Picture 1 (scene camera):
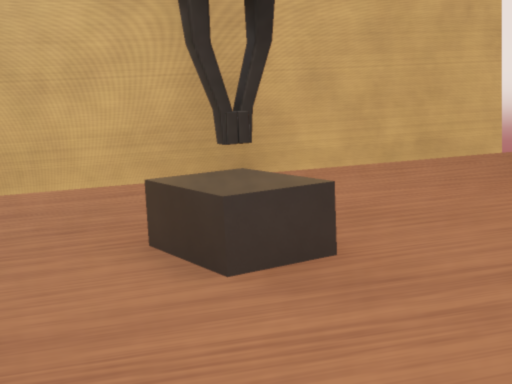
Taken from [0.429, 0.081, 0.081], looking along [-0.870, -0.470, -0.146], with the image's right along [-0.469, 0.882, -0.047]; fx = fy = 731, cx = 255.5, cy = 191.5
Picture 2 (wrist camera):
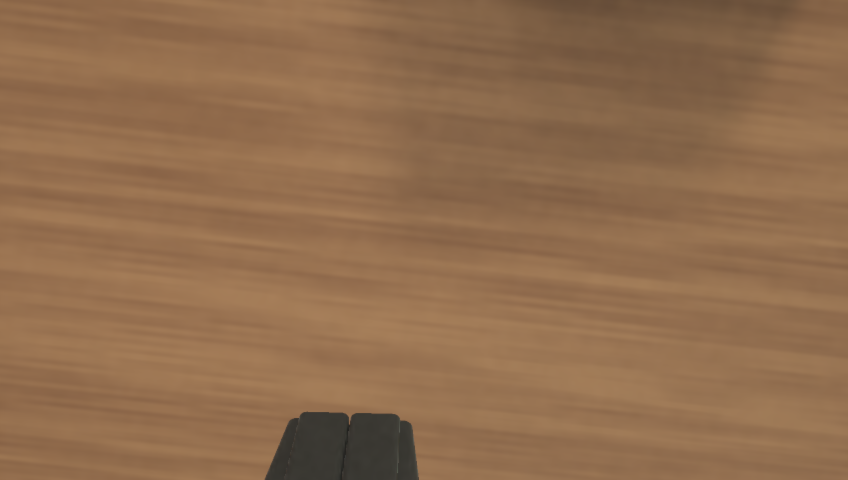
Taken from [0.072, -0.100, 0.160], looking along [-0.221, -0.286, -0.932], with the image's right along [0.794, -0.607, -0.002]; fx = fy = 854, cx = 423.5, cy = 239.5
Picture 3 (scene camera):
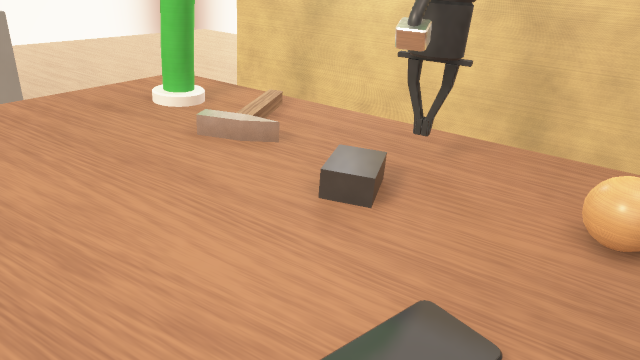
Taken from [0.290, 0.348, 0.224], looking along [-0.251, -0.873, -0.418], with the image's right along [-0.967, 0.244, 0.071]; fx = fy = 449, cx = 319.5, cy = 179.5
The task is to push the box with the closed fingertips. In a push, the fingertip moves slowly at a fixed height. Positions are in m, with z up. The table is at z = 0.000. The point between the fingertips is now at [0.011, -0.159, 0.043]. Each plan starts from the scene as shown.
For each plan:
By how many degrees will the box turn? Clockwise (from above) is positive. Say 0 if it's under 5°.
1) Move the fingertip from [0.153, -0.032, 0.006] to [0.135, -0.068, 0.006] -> 0
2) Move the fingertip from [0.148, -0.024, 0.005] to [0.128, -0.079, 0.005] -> 0
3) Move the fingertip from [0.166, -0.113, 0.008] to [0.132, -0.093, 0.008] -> -13
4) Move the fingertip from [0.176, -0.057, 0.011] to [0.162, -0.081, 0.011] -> 11
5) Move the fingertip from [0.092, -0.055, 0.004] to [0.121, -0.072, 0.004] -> 26
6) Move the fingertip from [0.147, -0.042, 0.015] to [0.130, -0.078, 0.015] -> 0
